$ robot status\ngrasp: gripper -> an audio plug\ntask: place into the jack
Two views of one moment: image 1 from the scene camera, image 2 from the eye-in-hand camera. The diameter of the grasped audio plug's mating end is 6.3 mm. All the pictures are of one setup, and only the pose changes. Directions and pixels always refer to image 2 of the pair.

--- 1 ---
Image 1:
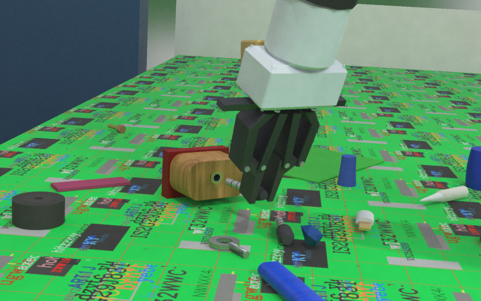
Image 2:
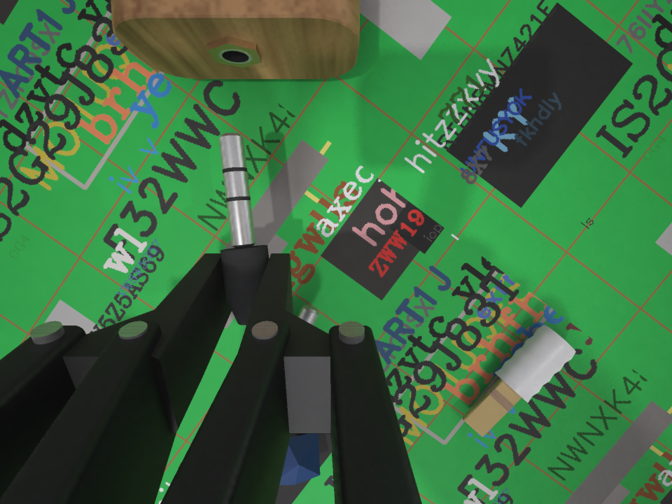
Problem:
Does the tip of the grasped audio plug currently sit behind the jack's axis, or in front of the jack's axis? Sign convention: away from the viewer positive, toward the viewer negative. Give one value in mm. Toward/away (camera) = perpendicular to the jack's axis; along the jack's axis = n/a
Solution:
-1
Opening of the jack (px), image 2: [235, 56]

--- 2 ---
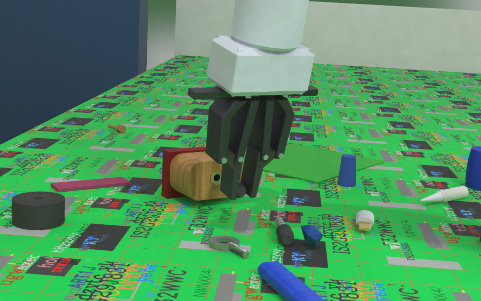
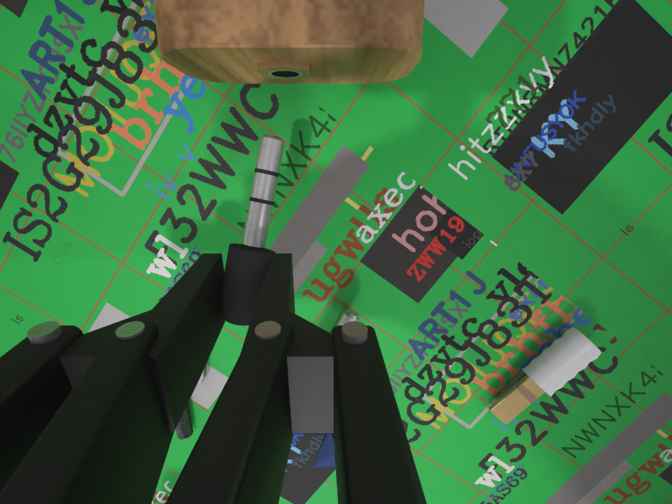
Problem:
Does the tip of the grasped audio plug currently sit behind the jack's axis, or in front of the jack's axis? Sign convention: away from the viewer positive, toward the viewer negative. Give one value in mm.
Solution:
2
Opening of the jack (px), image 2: [285, 74]

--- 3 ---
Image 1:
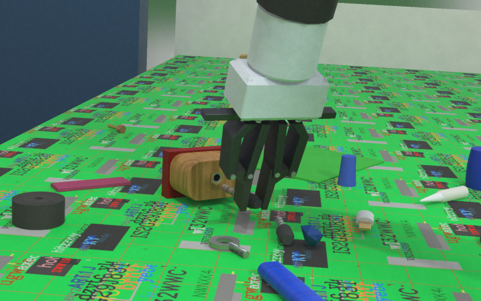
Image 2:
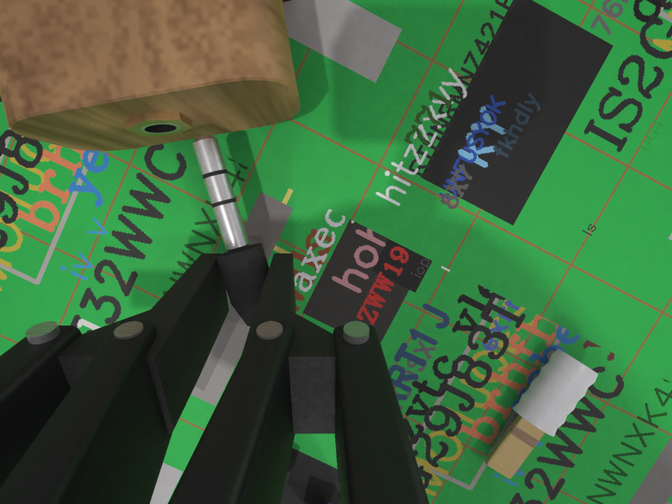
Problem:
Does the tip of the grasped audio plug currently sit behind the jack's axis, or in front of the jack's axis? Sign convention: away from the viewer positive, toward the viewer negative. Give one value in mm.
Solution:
6
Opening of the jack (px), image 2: [160, 128]

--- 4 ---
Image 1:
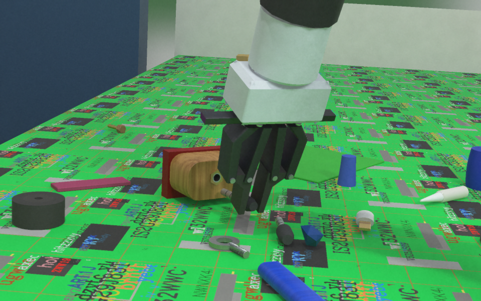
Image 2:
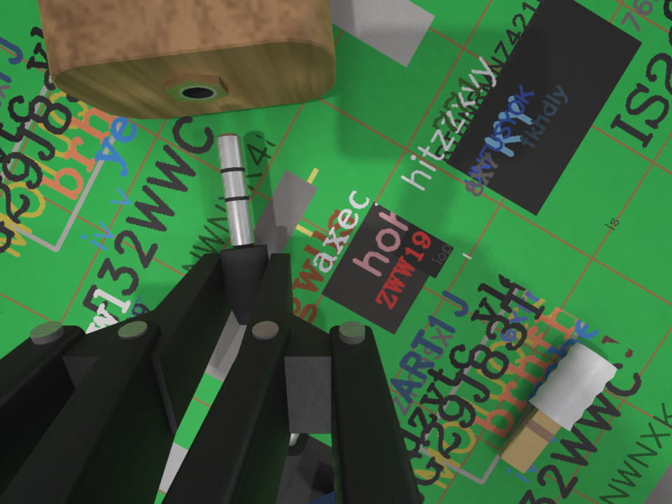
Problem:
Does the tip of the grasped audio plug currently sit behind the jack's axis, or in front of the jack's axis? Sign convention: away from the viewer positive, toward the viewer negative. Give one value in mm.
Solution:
10
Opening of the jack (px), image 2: [198, 93]

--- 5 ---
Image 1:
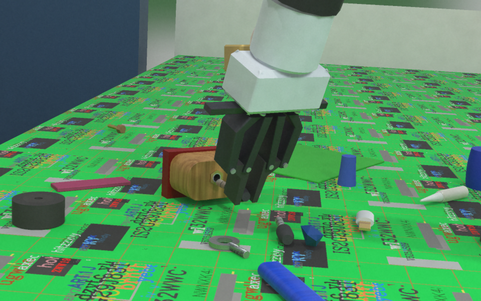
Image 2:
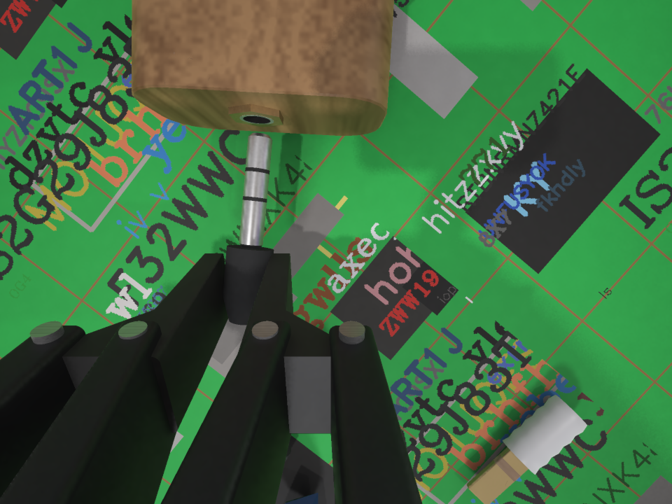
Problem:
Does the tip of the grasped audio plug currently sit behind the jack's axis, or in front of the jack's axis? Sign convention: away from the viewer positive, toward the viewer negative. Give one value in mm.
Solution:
3
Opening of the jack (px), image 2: [256, 119]

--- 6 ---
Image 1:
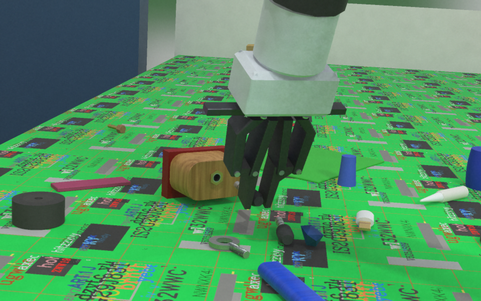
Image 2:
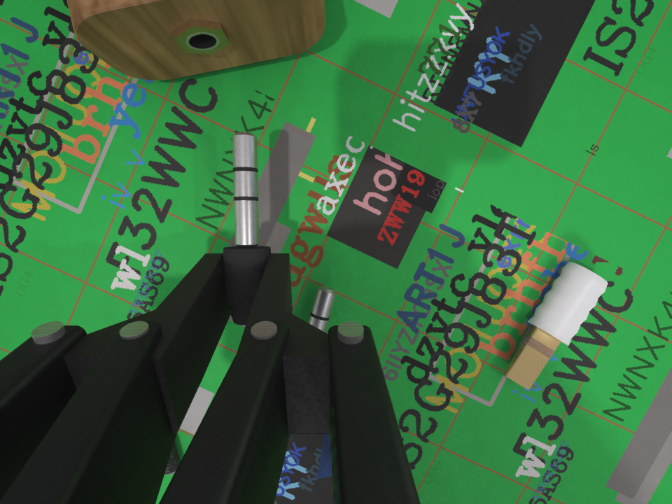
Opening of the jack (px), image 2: [202, 41]
